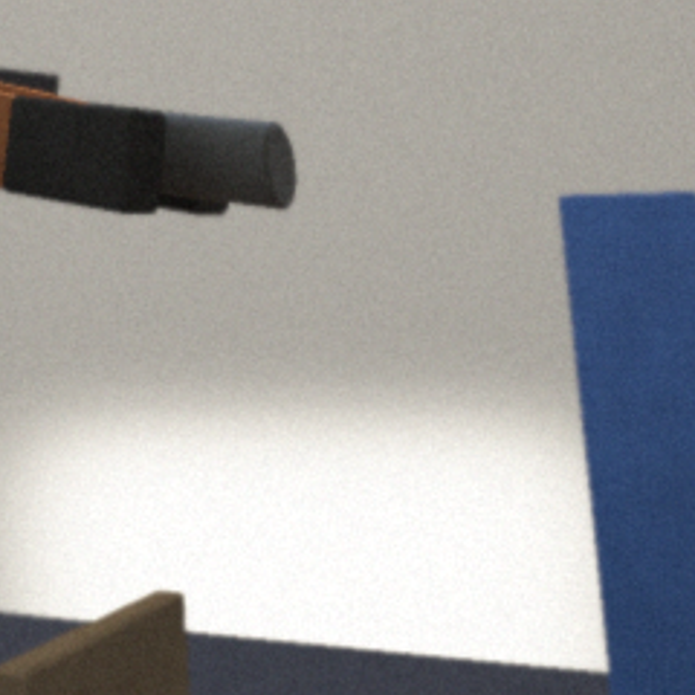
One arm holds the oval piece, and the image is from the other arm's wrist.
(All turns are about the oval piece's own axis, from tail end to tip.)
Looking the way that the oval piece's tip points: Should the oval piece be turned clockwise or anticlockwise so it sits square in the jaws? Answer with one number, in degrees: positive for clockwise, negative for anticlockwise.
-25

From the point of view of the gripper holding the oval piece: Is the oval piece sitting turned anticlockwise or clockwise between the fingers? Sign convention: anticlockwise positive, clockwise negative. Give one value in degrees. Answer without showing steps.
-25
